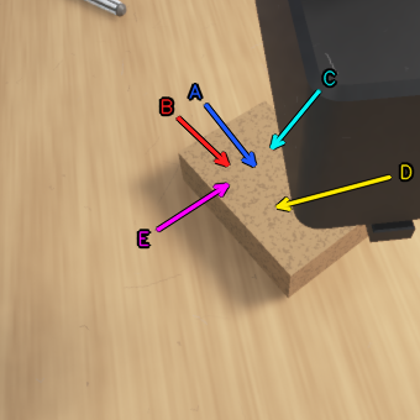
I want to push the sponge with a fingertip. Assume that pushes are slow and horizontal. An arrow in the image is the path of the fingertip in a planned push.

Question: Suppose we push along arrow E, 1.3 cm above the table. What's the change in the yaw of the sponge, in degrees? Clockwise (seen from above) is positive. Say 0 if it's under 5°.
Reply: 20
